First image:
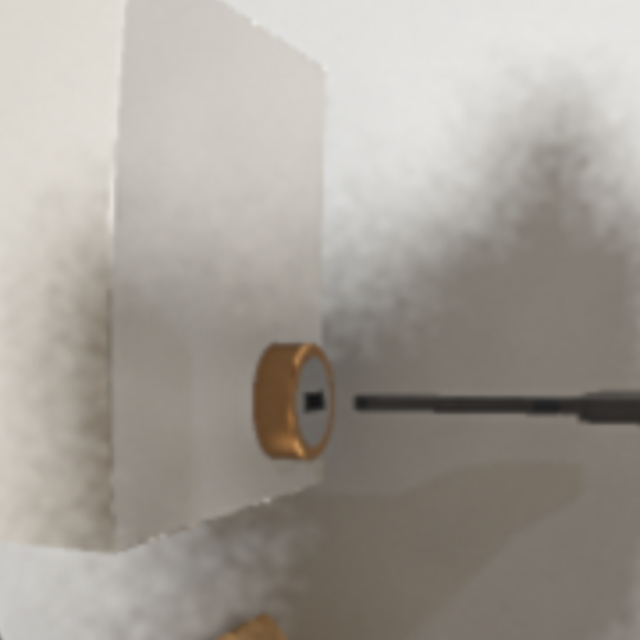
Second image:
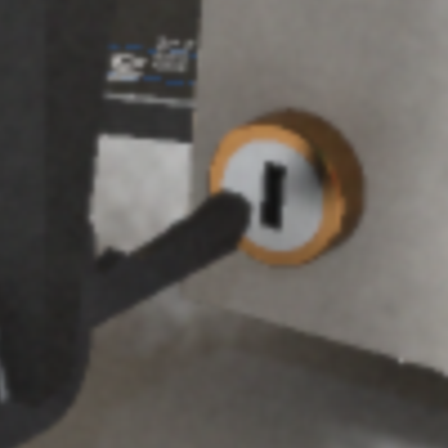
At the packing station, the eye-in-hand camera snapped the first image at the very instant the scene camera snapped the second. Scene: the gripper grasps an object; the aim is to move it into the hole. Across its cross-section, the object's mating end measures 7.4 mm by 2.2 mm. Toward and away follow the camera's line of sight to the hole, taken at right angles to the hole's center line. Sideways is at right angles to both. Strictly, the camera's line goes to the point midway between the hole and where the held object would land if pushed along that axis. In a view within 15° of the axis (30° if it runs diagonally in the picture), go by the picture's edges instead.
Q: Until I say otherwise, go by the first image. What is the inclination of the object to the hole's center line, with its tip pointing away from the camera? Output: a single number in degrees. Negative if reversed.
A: 0.0
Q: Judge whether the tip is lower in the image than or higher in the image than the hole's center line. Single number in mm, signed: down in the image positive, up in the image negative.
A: 0.0
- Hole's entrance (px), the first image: (314, 401)
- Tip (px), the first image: (355, 402)
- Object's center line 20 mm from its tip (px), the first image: (488, 404)
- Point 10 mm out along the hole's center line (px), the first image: (377, 403)
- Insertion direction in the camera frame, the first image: [-0.99, 0.00, 0.17]
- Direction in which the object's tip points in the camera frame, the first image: [-0.99, 0.00, 0.17]
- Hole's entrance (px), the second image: (272, 195)
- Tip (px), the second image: (243, 211)
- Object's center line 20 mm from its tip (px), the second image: (149, 260)
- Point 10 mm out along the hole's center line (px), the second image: (228, 219)
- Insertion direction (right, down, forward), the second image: [0.35, -0.30, 0.89]
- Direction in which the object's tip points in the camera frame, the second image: [0.35, -0.30, 0.89]
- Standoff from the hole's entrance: 6.7 mm
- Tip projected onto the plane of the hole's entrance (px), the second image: (272, 195)
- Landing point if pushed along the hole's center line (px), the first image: (314, 401)
